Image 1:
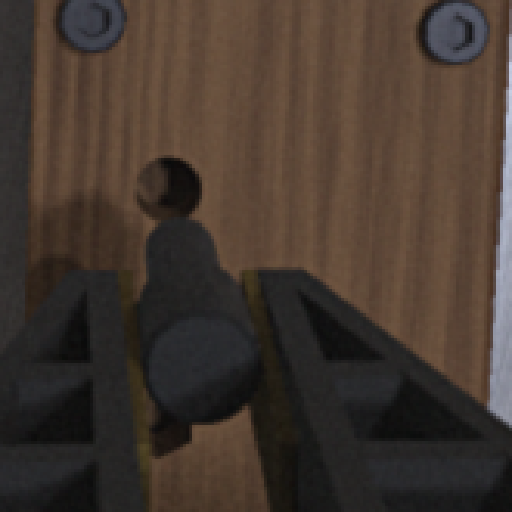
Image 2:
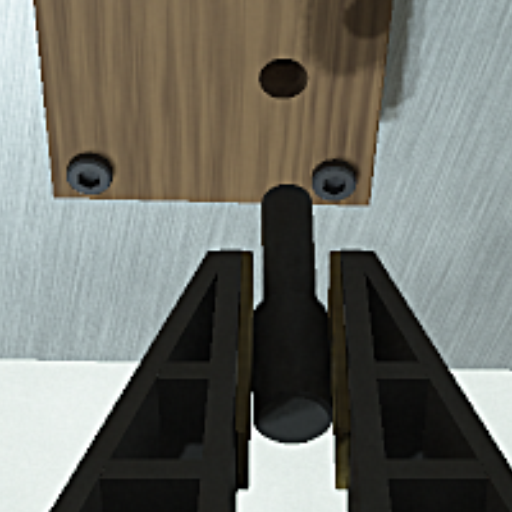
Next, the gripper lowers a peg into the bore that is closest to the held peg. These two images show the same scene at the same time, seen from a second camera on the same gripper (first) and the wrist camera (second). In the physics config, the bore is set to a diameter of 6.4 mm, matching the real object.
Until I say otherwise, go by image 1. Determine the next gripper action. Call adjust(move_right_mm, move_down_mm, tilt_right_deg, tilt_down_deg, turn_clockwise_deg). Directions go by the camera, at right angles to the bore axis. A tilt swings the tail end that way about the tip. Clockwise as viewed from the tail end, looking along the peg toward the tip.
adjust(0.2, 0.0, 0, 0, 0)
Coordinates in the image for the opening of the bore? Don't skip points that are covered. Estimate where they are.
[168, 190]
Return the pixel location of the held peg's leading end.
[179, 251]
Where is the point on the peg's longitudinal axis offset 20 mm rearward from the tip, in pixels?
[191, 314]
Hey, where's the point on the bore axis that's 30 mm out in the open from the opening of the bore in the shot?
[185, 267]
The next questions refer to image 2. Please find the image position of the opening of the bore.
[283, 78]
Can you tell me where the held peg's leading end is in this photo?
[286, 200]
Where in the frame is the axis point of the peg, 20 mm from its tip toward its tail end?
[290, 322]
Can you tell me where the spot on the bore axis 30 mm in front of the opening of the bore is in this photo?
[286, 233]
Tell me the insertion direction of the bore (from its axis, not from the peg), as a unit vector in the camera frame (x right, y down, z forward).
[-0.01, -0.72, 0.70]
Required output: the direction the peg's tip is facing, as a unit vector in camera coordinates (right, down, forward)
[-0.02, -0.72, 0.70]
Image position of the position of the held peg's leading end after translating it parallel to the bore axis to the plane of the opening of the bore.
[284, 78]
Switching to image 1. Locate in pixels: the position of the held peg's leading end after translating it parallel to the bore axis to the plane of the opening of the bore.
[166, 190]
